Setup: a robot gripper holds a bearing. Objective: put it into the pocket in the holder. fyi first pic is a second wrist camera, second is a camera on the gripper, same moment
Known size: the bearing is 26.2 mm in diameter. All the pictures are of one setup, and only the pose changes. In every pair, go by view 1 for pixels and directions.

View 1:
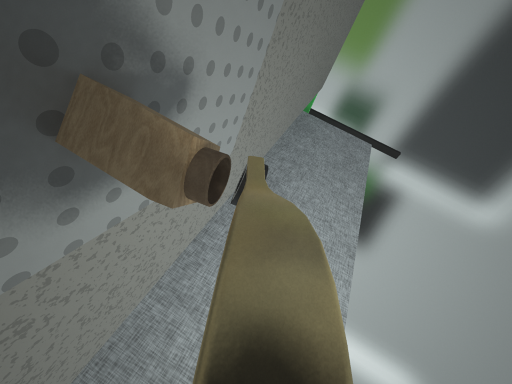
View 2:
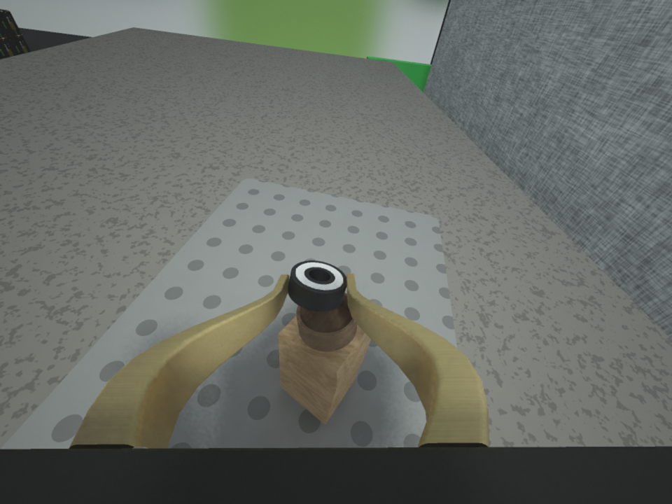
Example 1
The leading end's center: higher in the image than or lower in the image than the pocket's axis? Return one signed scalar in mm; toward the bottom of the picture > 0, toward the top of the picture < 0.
-4.0
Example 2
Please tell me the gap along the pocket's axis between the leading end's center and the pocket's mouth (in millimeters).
11.5

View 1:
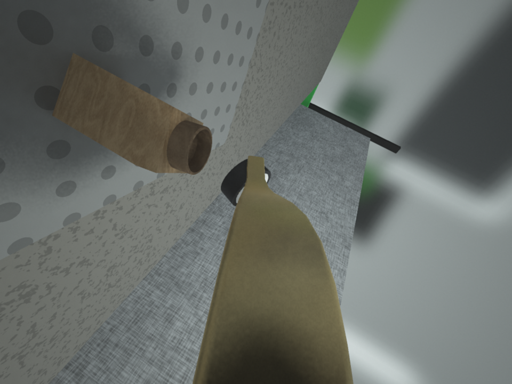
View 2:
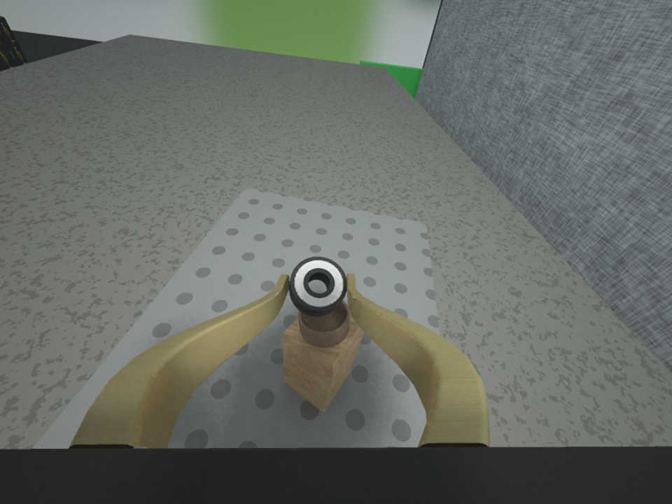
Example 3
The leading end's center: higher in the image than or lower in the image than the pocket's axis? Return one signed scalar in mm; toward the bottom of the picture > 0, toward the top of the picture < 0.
5.8
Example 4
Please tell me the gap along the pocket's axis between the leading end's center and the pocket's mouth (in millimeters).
31.1

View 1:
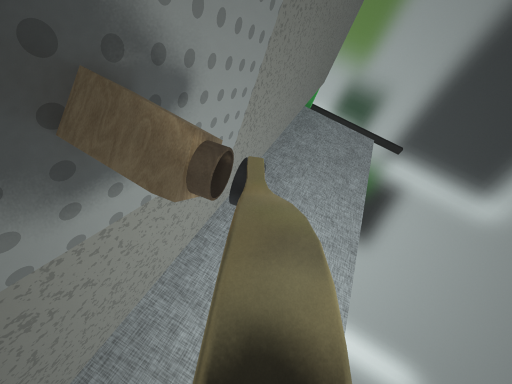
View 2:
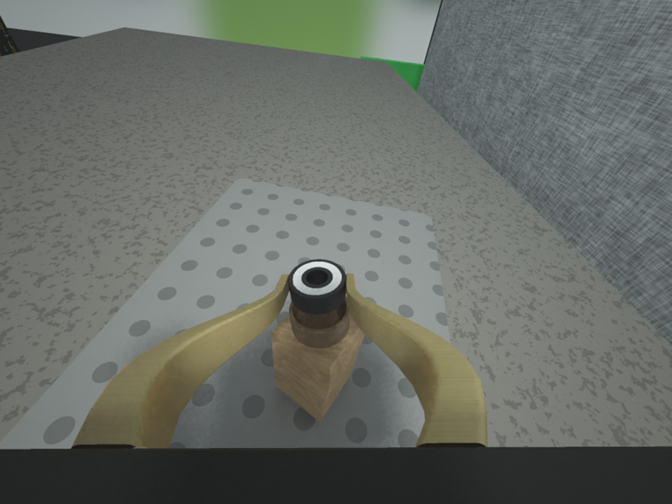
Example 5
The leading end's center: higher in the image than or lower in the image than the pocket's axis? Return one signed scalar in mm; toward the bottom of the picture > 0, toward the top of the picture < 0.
0.0
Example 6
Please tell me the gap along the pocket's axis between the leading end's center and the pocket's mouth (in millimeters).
10.1

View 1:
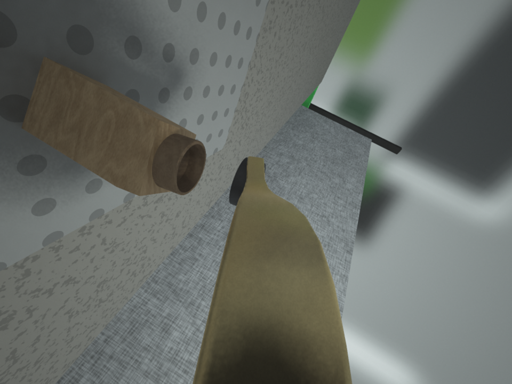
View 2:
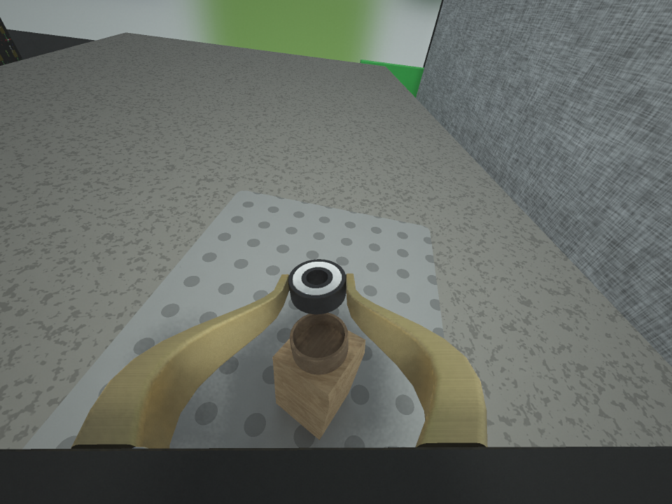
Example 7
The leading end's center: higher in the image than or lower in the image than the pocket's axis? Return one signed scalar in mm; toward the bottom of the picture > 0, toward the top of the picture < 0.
-2.5
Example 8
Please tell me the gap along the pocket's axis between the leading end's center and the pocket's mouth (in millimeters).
25.6
